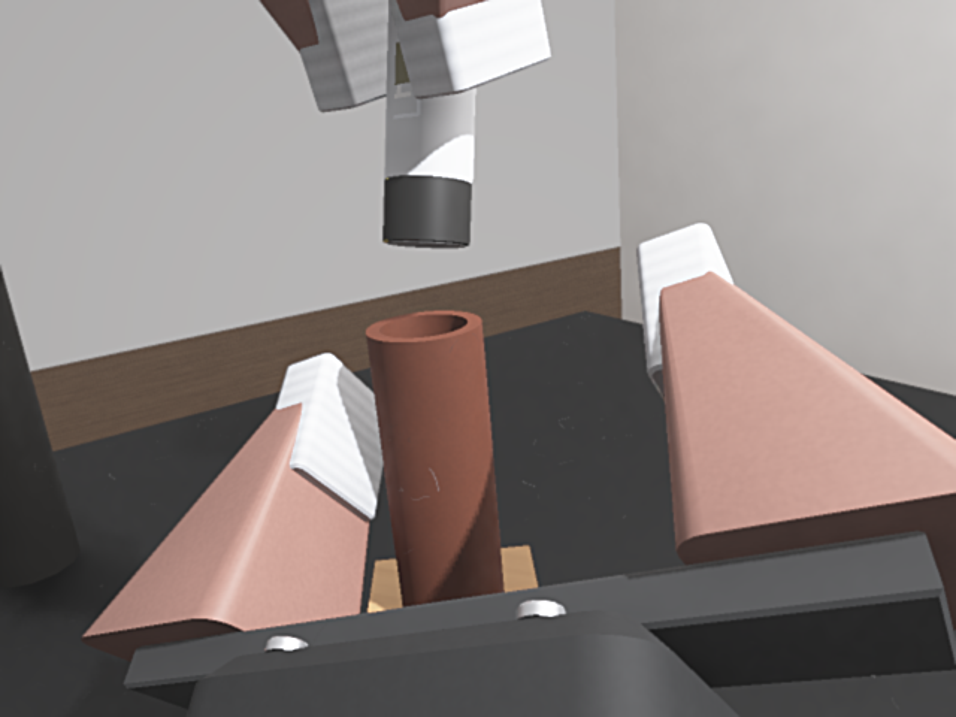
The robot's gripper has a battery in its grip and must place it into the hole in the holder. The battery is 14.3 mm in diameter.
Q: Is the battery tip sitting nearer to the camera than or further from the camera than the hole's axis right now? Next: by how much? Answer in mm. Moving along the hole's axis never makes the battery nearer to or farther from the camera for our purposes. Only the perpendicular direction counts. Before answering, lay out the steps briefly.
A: Tip at (426, 245), hole at (423, 325)
Gap along the axis ≈ 13.5 mm
Pushed straight in, it lands at (434, 325)
Its miss has a component of 0.7 px nearer to the camera
Scale that way ≈ 1.48 px/mm
Offset = 0.7 / 1.48 = 0.5 mm
=> nearer, 0.5 mm
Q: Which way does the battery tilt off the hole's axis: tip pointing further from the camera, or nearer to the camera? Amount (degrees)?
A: nearer, 12 degrees
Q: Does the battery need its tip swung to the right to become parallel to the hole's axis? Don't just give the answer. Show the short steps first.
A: Tip at (426, 245)
20 mm back along its center line: (430, 120)
If it were straight, that would be at (412, 117)
The difference has a component of 17.3 px to the right
At about 6.33 px/mm, that's 17.3 / 6.33 = 2.7 mm
Its rear end leans asin(2.7 / 20) = 8° that way, so its tip points to the left
=> yes
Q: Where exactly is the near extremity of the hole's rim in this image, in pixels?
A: (424, 337)
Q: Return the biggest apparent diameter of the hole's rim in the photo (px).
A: 89 px
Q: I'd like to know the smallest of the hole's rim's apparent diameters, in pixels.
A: 22 px
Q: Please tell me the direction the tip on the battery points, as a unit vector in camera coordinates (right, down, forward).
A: [-0.04, 1.00, 0.08]
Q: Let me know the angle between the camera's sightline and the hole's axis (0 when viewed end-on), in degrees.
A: 76 degrees
